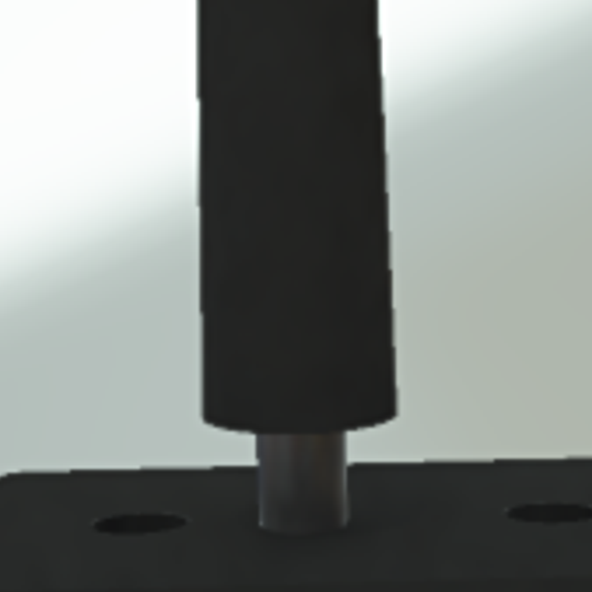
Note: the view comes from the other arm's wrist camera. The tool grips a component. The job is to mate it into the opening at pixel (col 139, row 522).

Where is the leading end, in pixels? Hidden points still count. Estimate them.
(303, 524)

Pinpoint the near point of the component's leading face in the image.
(306, 536)

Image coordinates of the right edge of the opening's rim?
(188, 520)

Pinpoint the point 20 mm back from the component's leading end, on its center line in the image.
(291, 120)

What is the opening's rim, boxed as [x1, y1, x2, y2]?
[90, 511, 188, 533]

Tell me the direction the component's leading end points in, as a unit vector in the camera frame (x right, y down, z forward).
[0.01, 0.97, 0.26]

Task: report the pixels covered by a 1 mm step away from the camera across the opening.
4.3

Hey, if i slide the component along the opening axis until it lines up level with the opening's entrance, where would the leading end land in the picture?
(303, 528)

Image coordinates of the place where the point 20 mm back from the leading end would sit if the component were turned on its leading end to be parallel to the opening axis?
(288, 120)

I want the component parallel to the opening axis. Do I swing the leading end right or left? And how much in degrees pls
0°

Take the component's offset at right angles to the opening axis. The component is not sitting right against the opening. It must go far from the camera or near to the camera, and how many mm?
Far from the camera, by 3.3 mm.

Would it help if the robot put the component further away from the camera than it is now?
Yes

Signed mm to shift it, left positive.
8.3 mm

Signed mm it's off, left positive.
-8.3 mm
